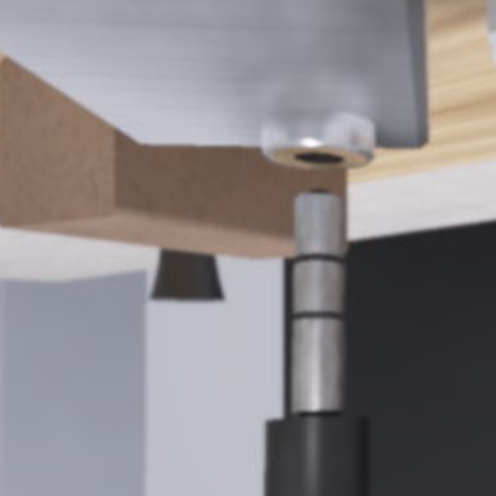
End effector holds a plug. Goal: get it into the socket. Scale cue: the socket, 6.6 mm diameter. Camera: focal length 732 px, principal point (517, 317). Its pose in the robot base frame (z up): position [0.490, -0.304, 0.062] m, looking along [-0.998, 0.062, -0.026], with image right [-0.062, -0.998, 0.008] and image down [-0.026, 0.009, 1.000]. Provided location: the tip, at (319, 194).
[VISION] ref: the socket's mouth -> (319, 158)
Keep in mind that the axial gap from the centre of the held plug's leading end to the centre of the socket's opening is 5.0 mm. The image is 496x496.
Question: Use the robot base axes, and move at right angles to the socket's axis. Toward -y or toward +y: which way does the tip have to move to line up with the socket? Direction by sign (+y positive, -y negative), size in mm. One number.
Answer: 0.0
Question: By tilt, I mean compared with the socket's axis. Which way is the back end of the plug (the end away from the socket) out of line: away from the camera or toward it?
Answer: Toward it
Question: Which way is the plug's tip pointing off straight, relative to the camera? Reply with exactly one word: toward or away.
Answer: away
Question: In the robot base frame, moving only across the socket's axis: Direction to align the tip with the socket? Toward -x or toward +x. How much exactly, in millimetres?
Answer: 0.0 mm
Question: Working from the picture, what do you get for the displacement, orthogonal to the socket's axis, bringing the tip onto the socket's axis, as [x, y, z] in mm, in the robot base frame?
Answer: [0.0, 0.0, 0.0]
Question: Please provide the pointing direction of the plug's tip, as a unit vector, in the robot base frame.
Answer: [-0.15, 0.04, -0.99]
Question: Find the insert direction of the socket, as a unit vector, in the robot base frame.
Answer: [0.00, 0.00, -1.00]
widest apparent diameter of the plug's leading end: 34 px
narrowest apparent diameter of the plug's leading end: 11 px
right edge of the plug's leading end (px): (336, 195)
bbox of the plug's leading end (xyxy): [302, 189, 336, 200]
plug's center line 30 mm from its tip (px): (317, 419)
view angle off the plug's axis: 70 degrees
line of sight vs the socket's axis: 77 degrees
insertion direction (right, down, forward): [-0.01, -1.00, 0.03]
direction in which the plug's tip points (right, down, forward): [-0.04, -0.98, 0.18]
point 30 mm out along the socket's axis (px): (319, 381)
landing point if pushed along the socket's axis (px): (319, 158)
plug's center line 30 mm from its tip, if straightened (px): (319, 418)
